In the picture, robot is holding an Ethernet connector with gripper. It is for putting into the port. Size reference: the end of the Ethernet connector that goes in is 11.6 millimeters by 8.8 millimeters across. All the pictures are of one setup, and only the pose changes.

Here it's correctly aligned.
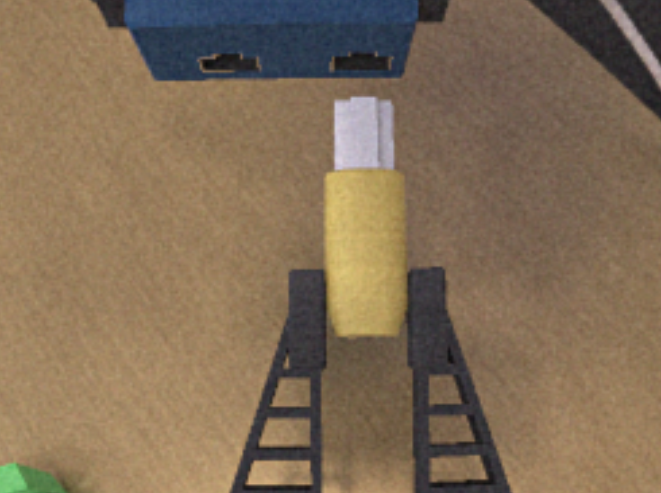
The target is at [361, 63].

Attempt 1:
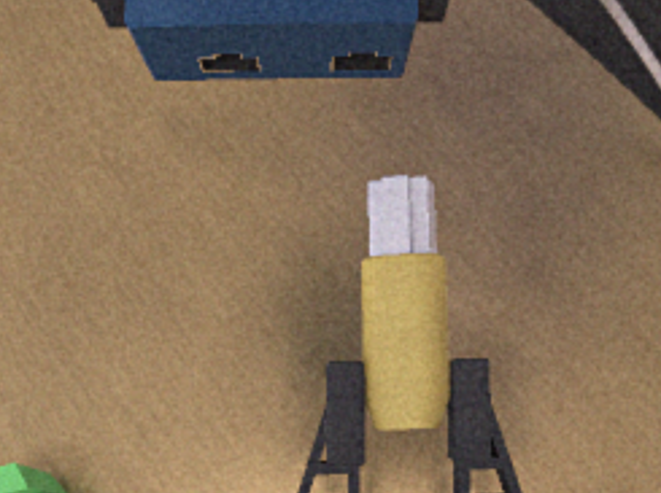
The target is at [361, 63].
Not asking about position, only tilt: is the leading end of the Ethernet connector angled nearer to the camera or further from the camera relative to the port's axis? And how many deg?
0°
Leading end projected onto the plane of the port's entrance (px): [395, 53]
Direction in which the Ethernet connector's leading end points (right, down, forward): [-0.01, -0.97, 0.23]

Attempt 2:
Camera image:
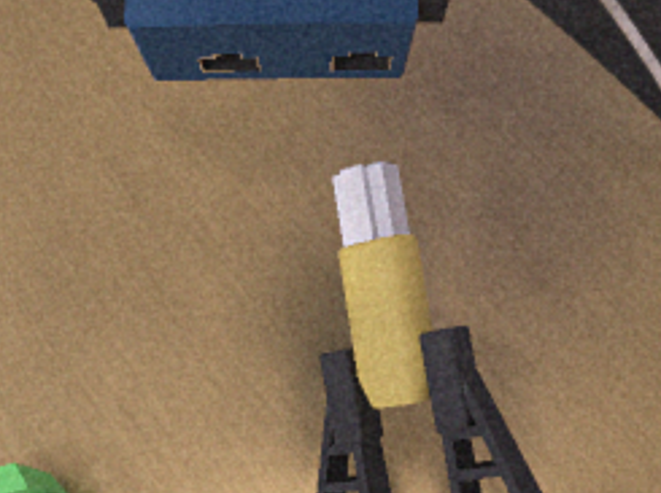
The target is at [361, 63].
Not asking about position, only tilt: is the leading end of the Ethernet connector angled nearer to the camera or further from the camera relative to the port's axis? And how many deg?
3° nearer
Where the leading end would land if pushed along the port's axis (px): [361, 63]
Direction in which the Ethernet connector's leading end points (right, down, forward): [-0.15, -0.97, 0.19]

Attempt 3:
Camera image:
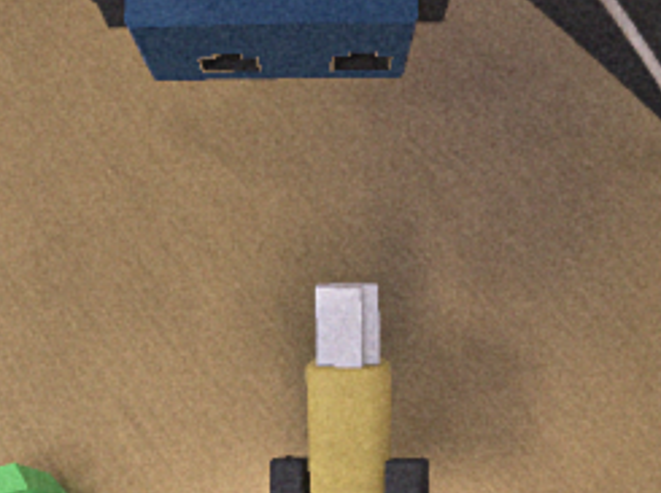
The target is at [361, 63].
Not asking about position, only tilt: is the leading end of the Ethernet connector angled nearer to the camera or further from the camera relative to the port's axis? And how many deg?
14° nearer
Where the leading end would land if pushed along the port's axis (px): [342, 54]
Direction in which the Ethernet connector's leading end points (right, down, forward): [-0.03, -1.00, 0.00]

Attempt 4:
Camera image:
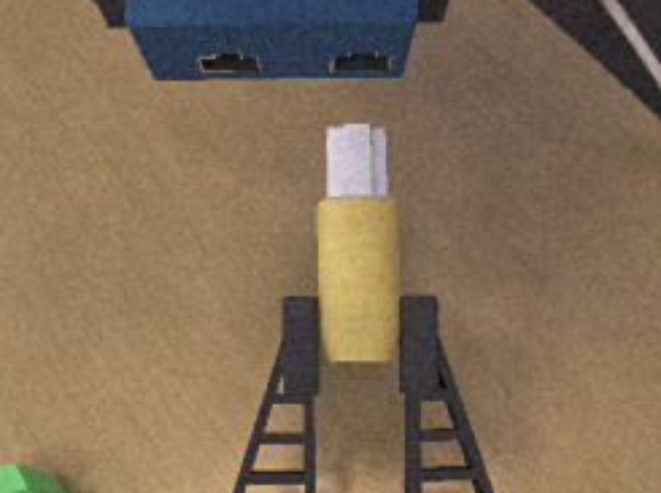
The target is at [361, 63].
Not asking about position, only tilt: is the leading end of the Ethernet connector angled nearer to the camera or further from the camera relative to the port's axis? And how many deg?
0°
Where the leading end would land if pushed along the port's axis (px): [353, 67]
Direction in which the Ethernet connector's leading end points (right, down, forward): [-0.01, -0.97, 0.23]

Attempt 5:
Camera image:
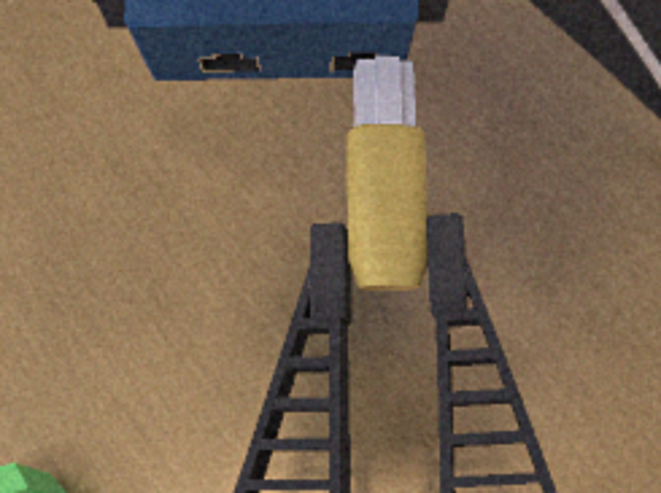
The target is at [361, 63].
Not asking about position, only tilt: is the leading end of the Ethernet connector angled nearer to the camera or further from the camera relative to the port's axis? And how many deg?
0°
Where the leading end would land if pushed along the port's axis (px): [382, 64]
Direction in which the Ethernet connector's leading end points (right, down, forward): [-0.01, -0.97, 0.23]

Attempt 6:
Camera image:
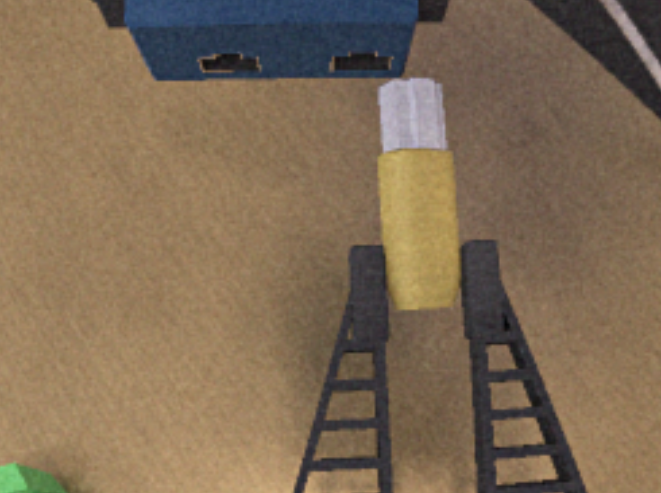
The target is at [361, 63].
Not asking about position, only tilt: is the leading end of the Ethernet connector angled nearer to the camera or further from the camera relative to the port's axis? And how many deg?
6° nearer
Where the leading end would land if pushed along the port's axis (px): [408, 67]
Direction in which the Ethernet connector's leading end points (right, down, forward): [-0.05, -0.99, 0.13]

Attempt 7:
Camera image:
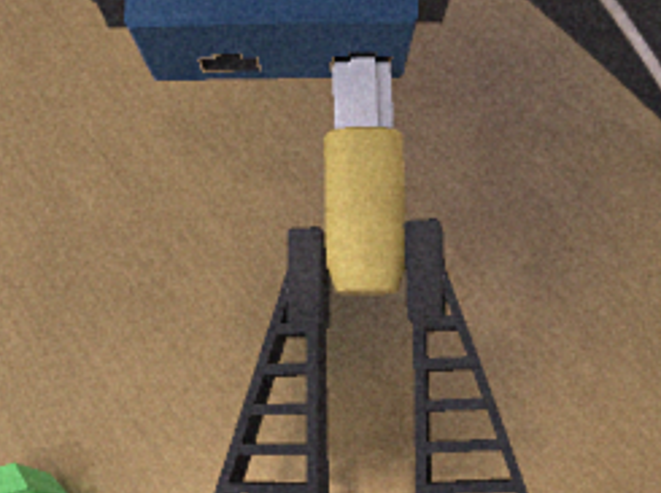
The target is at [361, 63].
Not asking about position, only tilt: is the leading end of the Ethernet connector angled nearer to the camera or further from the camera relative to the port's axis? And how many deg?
0°
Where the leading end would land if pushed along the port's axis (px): [361, 63]
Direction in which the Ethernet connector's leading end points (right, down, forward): [-0.01, -0.97, 0.24]
